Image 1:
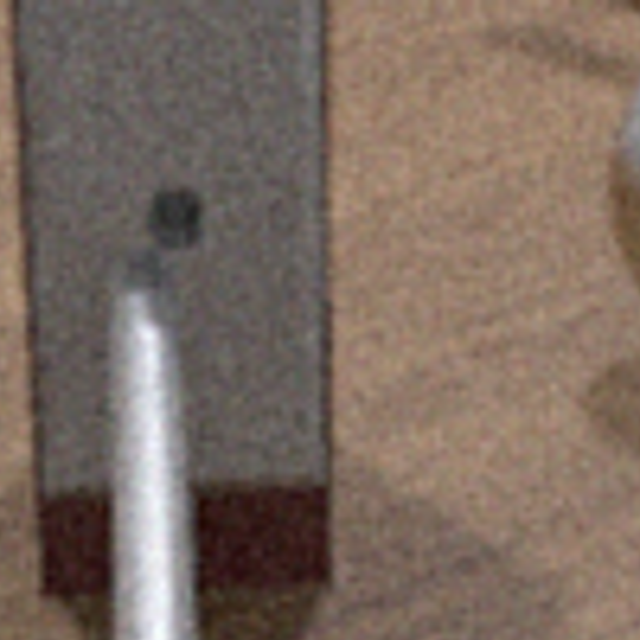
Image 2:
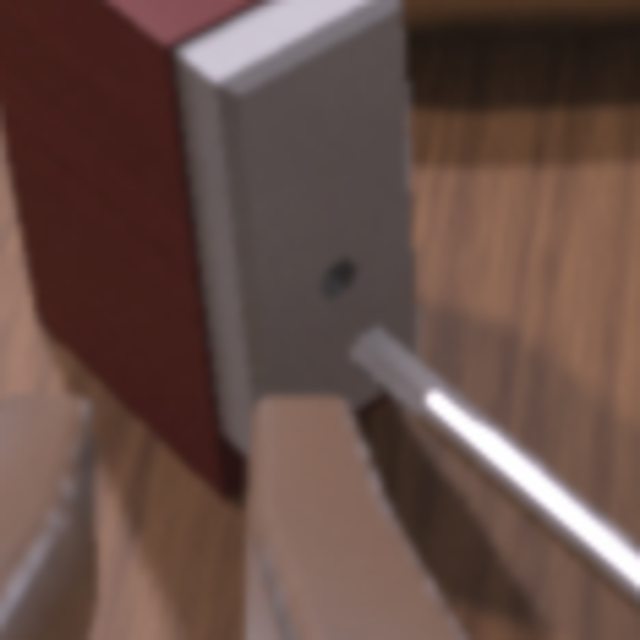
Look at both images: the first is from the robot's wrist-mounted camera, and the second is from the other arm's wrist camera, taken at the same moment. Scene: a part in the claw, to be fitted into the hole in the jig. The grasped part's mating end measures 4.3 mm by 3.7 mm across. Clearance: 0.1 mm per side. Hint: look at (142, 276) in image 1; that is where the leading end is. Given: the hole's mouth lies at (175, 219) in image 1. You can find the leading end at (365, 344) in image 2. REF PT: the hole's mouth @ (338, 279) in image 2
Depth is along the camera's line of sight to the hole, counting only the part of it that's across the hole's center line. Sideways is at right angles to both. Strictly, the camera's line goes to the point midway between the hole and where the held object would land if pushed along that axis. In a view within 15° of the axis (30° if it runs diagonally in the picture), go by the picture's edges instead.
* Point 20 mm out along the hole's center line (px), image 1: (181, 308)
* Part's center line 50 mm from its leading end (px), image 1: (152, 560)
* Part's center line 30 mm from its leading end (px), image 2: (592, 539)
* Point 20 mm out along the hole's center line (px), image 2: (481, 397)
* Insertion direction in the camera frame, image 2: [-0.62, -0.44, 0.65]
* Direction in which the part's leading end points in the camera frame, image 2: [-0.62, -0.46, 0.63]
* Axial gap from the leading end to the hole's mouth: 6.8 mm
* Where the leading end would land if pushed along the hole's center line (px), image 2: (318, 304)
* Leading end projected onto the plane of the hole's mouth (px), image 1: (141, 246)

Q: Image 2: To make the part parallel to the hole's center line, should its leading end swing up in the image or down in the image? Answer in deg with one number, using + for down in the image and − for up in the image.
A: 1

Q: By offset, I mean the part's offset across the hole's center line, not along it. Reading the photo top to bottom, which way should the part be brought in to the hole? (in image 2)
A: Toward the top

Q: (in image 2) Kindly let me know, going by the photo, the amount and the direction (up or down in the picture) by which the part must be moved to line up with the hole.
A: Up, 2.9 mm
